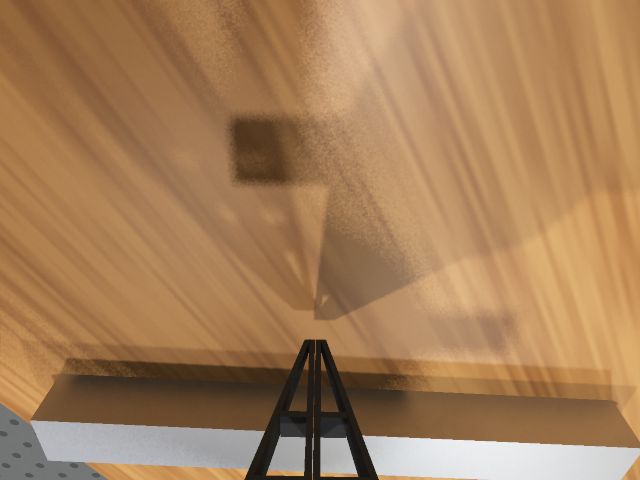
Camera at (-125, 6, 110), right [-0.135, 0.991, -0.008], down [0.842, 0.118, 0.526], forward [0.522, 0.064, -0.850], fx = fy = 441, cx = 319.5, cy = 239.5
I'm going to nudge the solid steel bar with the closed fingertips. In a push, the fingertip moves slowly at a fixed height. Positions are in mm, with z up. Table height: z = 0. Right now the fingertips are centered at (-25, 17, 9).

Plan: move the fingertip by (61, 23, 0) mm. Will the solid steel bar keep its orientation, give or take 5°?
Yes
